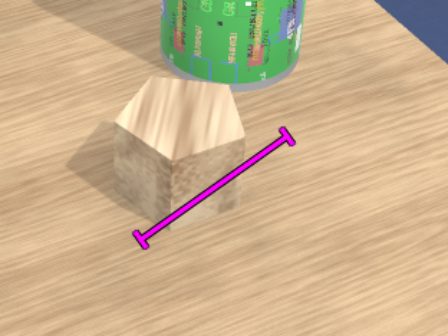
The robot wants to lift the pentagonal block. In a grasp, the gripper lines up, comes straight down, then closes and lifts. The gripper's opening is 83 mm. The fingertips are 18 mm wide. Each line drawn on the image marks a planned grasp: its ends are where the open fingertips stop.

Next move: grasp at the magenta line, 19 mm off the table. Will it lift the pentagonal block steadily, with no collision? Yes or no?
Yes
